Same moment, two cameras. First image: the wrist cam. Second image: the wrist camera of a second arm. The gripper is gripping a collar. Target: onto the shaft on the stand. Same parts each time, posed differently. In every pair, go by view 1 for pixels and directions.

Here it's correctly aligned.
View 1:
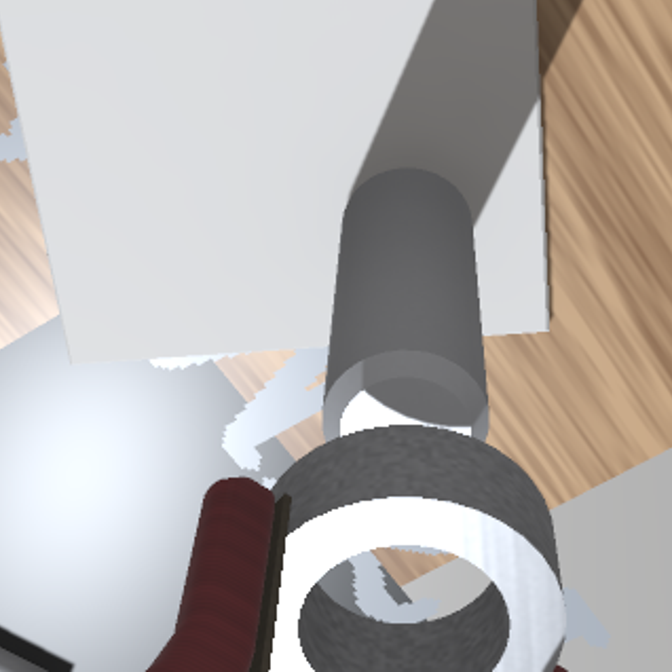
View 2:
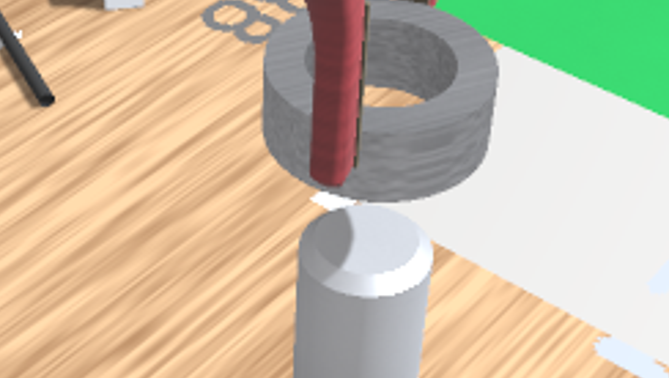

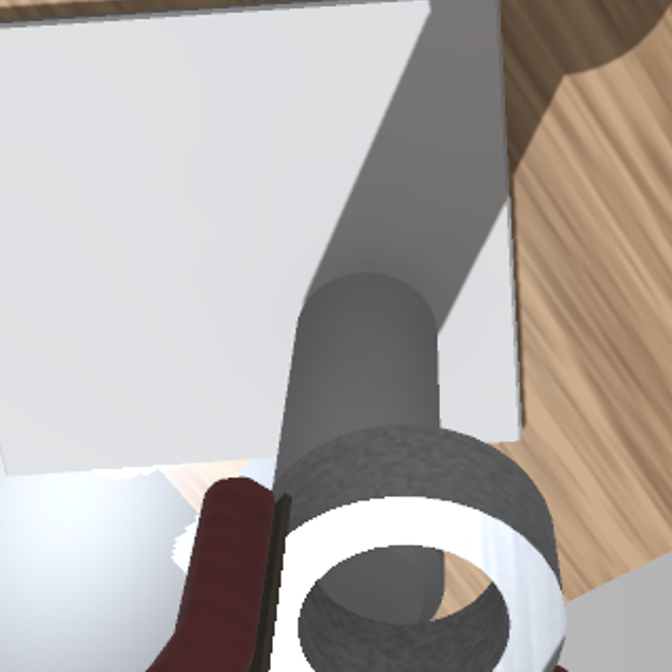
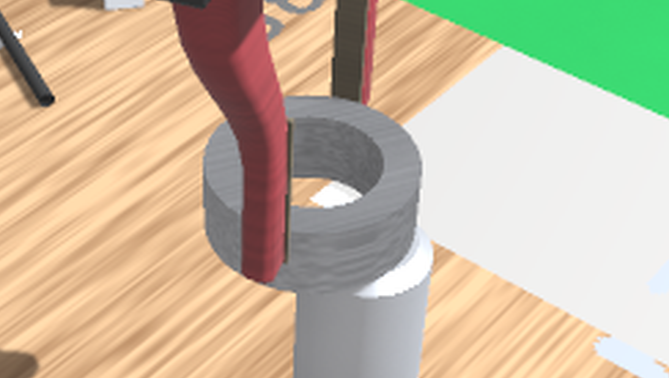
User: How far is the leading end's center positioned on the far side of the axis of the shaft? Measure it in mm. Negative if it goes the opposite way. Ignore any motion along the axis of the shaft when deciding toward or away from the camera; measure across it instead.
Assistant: -6.3

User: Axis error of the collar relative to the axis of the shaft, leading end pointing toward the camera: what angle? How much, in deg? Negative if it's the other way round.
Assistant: 0
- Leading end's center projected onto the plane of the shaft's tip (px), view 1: [404, 546]

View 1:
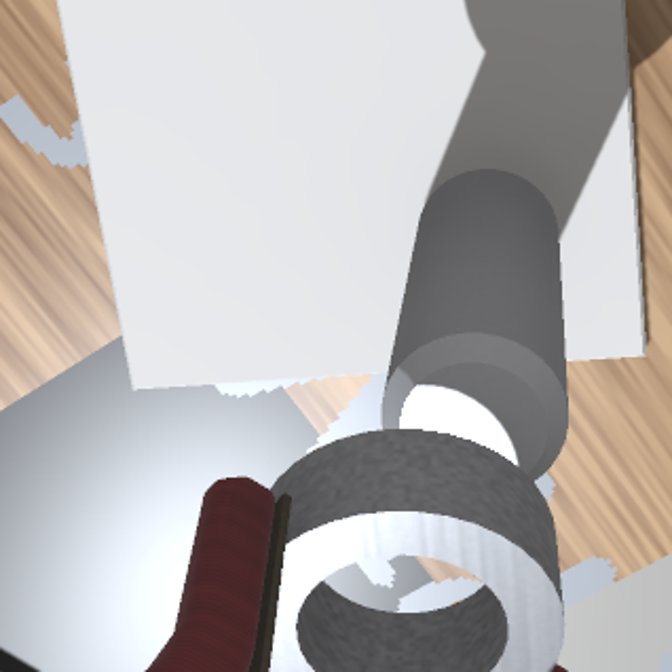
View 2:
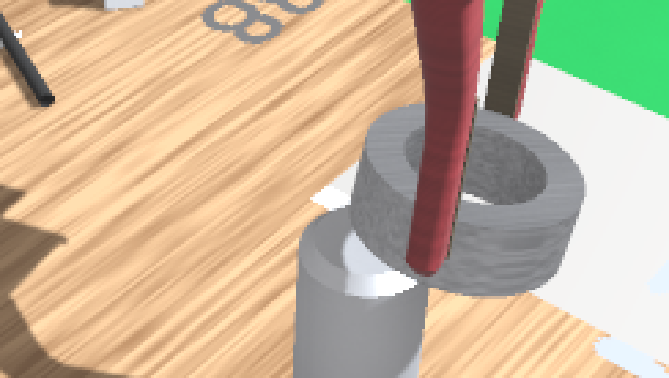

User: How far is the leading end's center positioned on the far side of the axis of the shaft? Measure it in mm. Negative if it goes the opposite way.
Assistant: 10.2

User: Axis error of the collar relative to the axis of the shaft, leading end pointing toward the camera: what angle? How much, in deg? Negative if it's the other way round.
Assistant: 10
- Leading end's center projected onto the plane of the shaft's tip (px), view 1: [409, 515]

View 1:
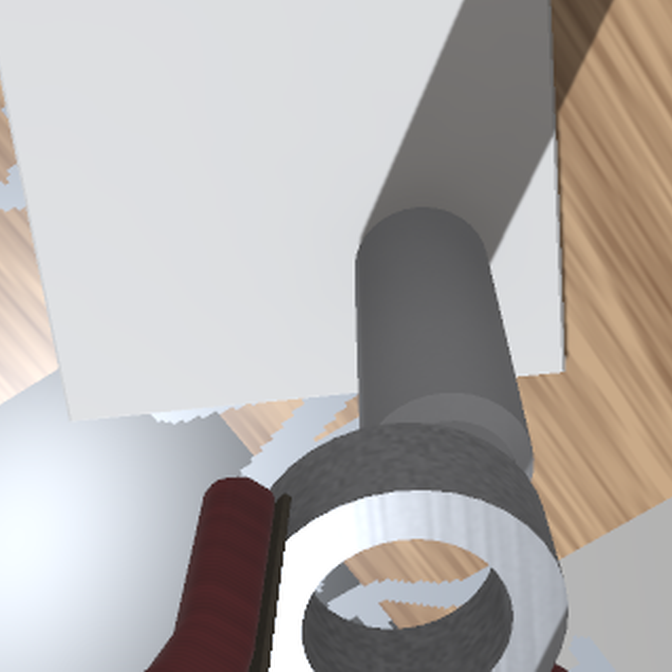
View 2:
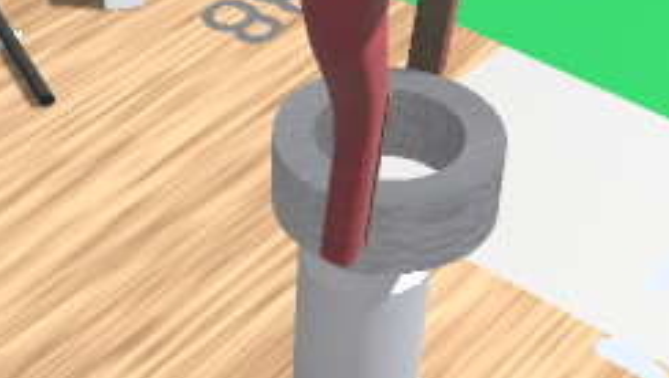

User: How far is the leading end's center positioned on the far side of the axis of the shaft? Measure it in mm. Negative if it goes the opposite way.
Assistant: -0.9

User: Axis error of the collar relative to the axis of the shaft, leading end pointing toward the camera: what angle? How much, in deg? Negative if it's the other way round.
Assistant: 0
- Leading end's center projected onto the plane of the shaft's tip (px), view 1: [394, 478]
